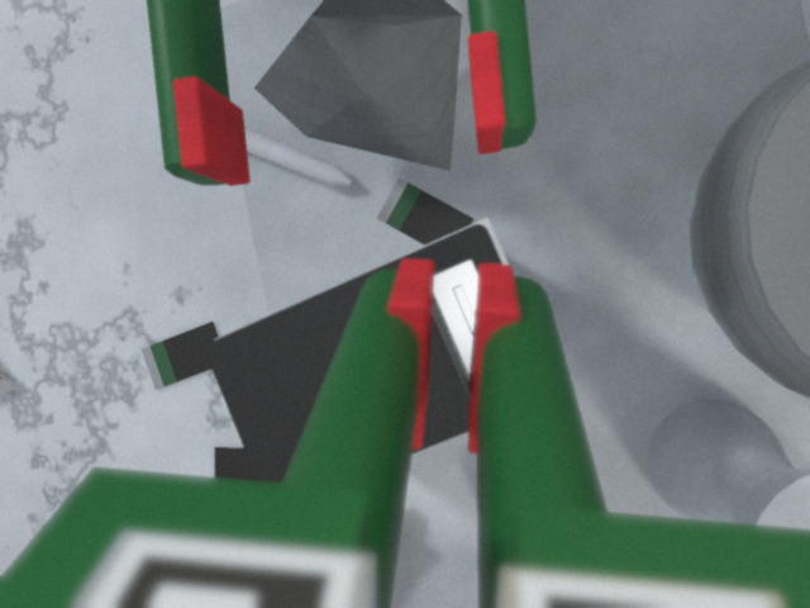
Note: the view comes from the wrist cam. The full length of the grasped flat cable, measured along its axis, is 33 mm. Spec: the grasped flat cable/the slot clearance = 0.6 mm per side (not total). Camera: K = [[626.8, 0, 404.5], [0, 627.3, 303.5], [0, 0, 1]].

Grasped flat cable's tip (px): (450, 341)
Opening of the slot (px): (473, 326)
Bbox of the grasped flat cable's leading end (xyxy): [432, 302, 468, 380]
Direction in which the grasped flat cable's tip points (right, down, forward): [0.08, 0.02, 1.00]
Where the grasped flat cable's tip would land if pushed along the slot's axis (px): (452, 339)
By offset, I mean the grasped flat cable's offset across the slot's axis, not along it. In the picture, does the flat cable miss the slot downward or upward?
It misses downward in the picture.
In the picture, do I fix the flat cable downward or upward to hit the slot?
Fix it upward in the picture.
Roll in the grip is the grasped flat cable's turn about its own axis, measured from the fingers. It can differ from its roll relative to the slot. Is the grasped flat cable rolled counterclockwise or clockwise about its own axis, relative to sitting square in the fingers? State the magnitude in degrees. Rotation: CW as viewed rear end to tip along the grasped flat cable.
27 degrees counterclockwise
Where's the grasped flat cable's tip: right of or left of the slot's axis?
Left
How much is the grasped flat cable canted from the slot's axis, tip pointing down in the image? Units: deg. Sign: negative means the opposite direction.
+1
